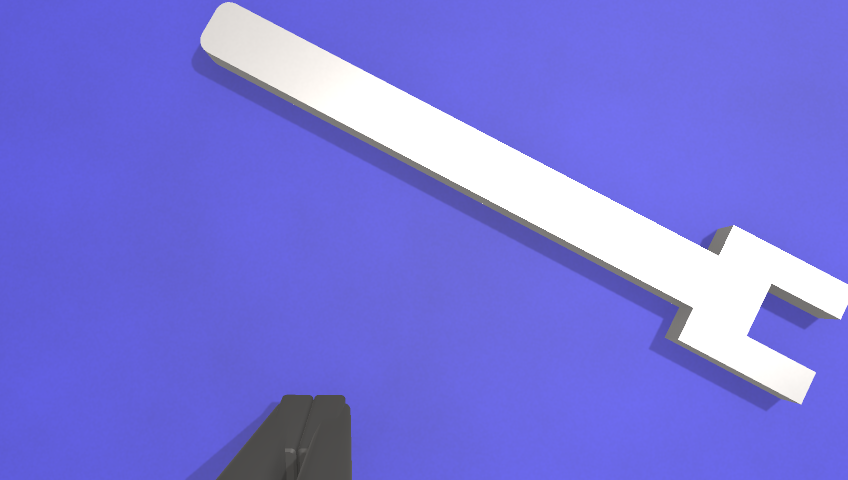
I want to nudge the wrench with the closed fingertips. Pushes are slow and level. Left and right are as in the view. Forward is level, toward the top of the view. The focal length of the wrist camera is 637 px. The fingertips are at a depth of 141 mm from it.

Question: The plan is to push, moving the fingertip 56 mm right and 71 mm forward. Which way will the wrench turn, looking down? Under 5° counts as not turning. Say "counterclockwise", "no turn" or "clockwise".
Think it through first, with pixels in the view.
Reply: The push goes from (315, 427) to (562, 117).
In the view, it goes mostly up.
The center of mass is at (538, 198).
The push's line passes left of the center of mass.
Pushing up, left of the center of mass, turns it clockwise.
Answer: clockwise
